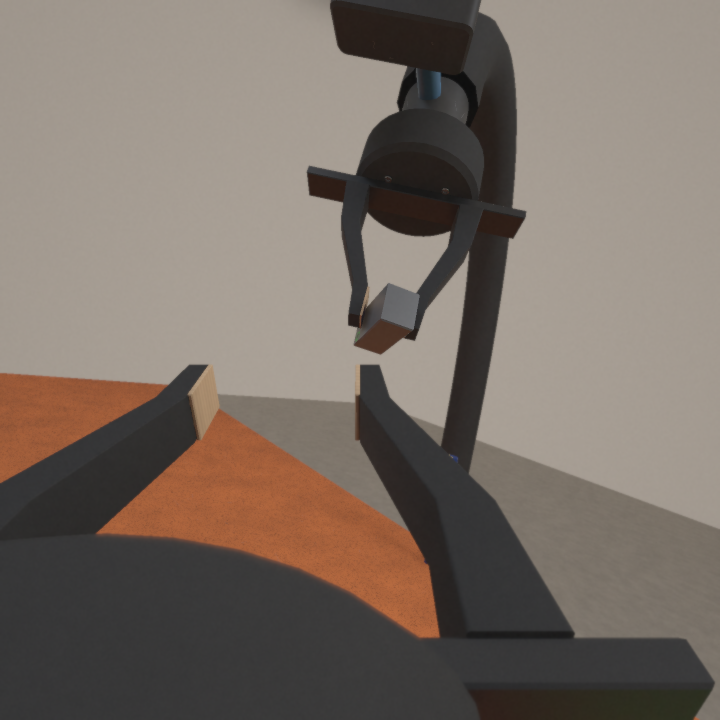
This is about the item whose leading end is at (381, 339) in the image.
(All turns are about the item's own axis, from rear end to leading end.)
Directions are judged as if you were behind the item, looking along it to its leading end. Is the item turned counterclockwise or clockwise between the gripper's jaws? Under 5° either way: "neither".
Counterclockwise
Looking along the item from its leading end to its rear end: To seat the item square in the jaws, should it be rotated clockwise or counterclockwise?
Counterclockwise
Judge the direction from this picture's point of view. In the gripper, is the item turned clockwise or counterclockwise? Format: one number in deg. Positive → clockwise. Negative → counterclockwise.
18
